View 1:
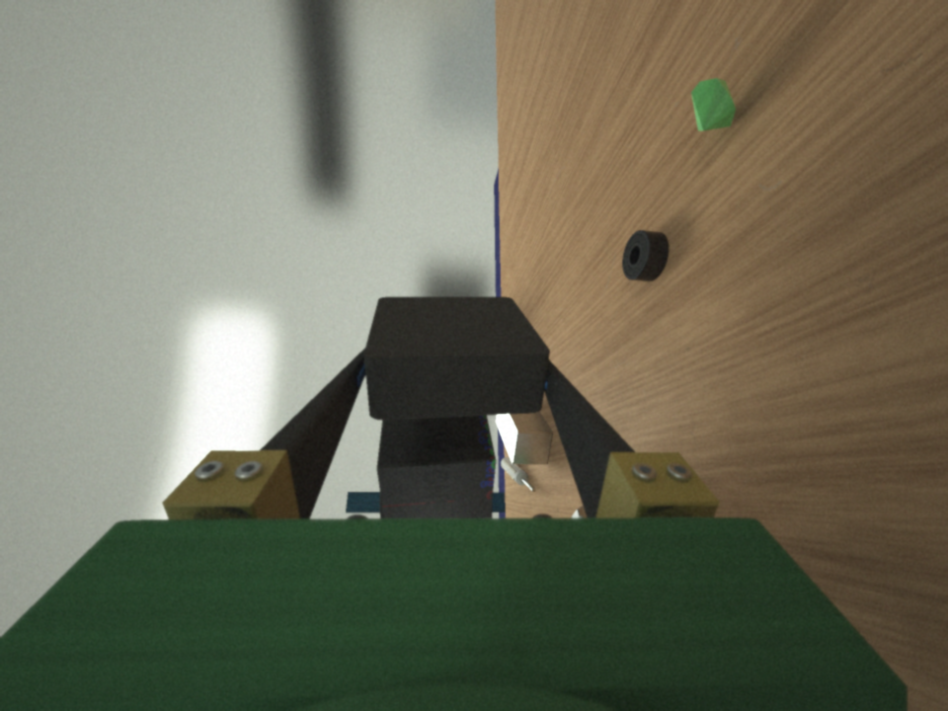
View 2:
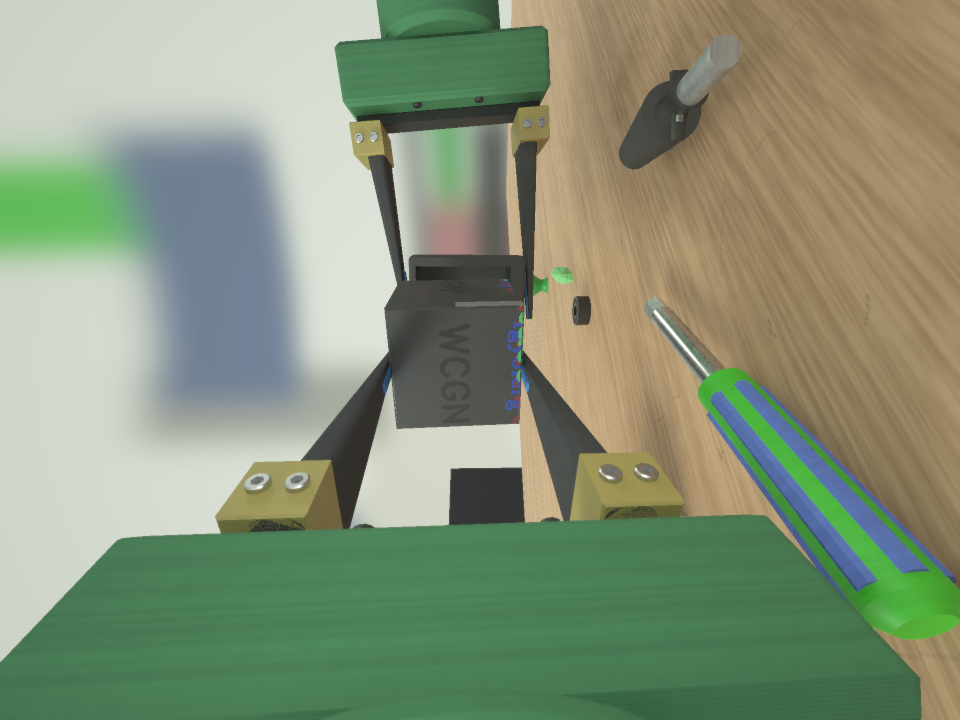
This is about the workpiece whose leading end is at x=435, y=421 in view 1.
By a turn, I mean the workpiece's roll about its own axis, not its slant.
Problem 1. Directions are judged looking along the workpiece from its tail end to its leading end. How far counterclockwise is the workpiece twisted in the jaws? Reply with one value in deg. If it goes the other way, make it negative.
1
